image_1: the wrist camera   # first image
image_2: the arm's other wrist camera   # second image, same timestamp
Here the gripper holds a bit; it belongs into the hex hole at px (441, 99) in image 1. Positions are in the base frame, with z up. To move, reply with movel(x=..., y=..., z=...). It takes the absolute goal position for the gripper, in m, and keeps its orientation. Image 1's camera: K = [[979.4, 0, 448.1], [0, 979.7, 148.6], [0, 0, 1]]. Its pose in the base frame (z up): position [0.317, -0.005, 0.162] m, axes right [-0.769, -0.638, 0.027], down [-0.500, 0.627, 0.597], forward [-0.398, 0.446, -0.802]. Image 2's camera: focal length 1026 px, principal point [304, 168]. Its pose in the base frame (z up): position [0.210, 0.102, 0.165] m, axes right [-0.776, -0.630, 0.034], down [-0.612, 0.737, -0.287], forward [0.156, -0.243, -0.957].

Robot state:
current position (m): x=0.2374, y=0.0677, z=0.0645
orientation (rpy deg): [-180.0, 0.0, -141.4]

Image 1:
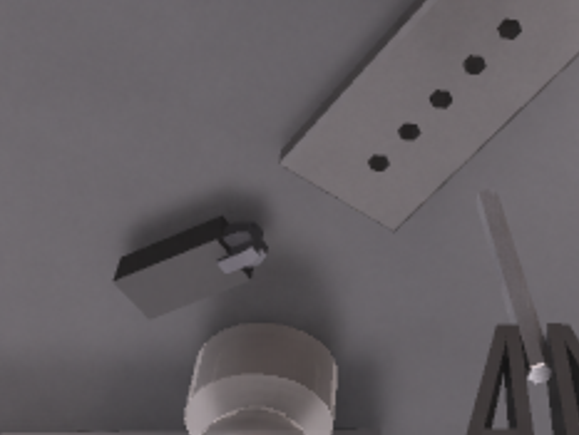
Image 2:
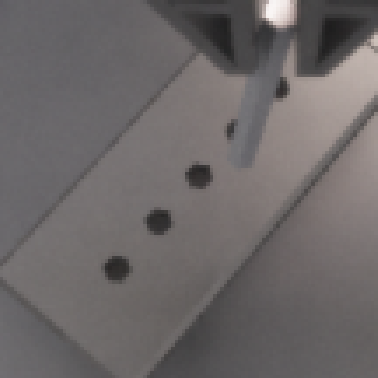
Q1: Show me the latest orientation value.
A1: [-180.0, 0.0, -141.4]
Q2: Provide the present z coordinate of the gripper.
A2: 0.0645
